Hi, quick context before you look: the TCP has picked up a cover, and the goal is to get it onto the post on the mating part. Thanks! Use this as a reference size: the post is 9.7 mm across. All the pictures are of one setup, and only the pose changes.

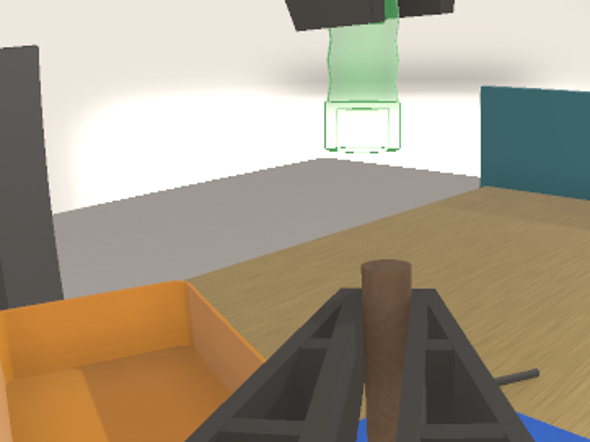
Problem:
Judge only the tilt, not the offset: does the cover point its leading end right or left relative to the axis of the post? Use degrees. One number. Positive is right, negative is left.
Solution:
-1
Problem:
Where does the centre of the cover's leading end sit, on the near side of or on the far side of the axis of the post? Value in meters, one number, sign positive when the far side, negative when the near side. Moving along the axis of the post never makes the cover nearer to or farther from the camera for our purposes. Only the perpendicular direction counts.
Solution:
0.0034
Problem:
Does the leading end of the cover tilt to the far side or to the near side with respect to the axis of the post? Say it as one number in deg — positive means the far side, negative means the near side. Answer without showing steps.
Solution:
1
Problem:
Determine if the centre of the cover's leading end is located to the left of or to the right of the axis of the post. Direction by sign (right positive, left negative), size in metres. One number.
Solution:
-0.0042
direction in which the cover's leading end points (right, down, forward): [-0.01, 0.98, 0.18]

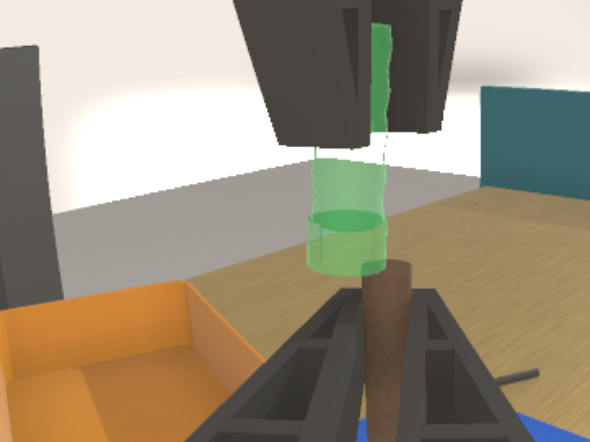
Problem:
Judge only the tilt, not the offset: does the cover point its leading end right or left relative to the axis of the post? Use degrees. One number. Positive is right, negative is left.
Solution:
-3
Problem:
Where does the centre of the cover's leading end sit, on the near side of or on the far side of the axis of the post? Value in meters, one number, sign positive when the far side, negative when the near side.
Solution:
-0.0027
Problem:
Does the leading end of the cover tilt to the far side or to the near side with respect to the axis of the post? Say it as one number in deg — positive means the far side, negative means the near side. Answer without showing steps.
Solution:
2
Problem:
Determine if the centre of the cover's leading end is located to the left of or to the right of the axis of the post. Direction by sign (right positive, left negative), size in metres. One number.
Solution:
-0.0076
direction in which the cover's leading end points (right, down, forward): [-0.06, 0.98, 0.20]

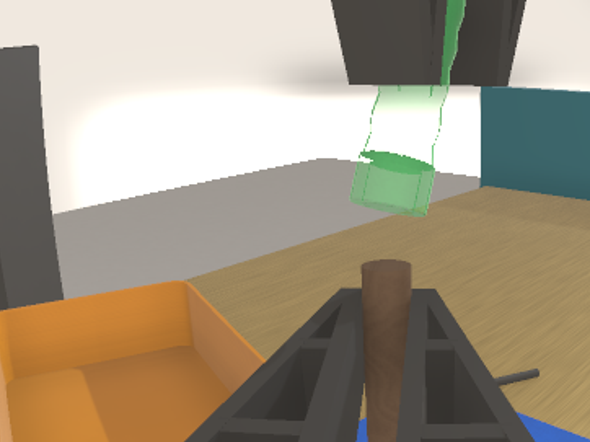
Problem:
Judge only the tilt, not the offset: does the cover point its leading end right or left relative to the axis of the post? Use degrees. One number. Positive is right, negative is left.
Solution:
-12
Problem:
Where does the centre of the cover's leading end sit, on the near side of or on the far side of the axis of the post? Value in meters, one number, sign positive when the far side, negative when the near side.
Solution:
-0.0014
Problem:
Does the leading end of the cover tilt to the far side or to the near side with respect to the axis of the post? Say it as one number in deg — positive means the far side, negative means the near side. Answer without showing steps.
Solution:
-15
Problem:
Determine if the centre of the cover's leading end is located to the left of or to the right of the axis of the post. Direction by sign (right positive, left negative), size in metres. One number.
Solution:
0.0004
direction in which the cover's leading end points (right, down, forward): [-0.19, 0.97, -0.11]

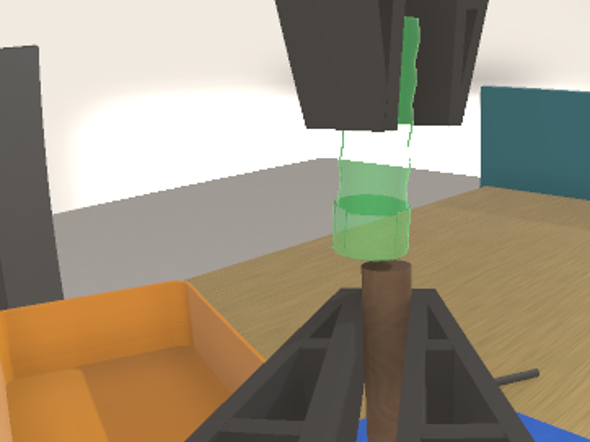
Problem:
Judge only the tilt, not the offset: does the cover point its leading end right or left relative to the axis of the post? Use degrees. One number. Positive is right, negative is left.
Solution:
-4
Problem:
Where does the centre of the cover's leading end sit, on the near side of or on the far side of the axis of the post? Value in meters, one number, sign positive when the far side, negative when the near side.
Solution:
0.0023
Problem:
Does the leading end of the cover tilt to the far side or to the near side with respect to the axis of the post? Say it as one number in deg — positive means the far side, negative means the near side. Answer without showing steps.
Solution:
5
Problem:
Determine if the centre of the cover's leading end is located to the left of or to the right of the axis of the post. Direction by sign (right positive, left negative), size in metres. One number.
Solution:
-0.0031
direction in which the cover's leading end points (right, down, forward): [-0.08, 0.97, 0.24]

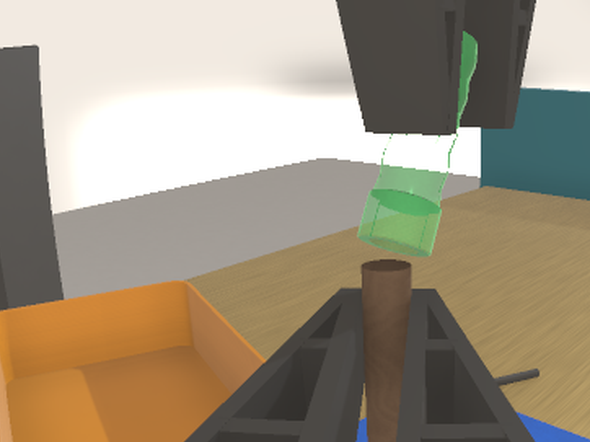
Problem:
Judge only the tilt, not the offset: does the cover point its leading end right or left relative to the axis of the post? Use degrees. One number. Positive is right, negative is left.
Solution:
-15
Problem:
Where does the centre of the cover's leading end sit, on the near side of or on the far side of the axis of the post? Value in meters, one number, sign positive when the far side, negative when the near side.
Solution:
0.0018
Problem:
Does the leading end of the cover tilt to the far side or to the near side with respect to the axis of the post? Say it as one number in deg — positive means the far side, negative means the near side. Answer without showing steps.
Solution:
-21
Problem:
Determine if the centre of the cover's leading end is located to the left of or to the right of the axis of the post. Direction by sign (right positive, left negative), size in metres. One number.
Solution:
0.0015
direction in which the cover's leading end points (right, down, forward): [-0.24, 0.95, -0.21]

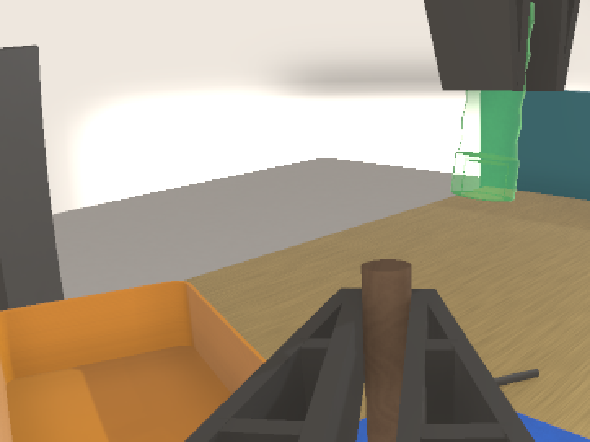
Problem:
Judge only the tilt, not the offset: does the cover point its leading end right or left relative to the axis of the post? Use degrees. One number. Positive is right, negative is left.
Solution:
-7
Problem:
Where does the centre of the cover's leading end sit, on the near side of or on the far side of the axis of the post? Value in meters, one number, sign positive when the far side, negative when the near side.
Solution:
0.0284
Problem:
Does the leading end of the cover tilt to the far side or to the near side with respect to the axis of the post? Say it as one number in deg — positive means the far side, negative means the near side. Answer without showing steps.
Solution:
-1
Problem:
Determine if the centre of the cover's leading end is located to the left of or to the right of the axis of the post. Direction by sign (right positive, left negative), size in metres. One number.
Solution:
0.0202
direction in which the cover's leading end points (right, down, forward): [-0.11, 0.98, 0.15]

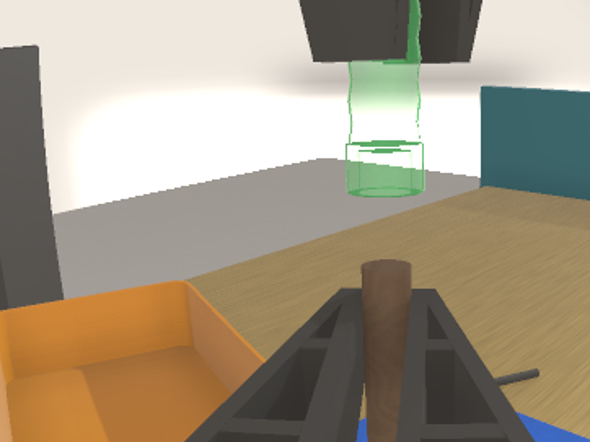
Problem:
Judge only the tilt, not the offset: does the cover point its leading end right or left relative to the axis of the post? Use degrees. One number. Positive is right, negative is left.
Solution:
0
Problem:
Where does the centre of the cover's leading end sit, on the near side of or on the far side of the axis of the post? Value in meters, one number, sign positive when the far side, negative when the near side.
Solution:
0.0000
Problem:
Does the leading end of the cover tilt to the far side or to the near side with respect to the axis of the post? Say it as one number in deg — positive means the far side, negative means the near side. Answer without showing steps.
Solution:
0
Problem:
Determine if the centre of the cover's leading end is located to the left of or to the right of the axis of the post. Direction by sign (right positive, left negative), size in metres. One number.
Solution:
0.0000
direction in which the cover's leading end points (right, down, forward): [0.00, 0.99, 0.17]

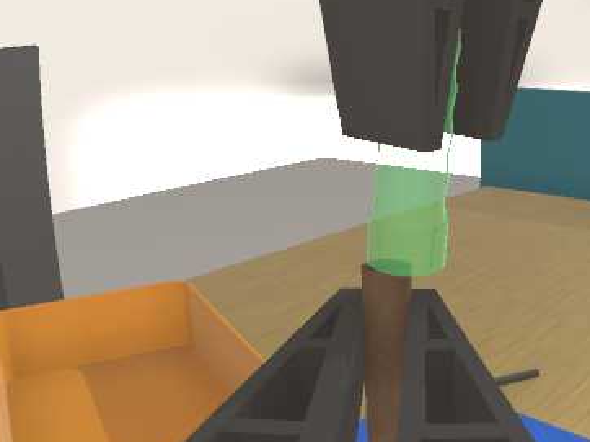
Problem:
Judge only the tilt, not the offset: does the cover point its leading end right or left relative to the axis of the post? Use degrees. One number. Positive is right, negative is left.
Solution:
-4
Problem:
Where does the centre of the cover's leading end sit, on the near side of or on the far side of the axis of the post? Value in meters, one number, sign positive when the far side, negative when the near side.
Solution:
-0.0032
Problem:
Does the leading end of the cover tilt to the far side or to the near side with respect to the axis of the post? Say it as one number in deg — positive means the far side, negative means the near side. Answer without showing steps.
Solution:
6
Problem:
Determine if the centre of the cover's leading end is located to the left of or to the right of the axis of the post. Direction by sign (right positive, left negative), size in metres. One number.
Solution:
0.0037
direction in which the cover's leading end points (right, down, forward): [-0.08, 0.96, 0.26]
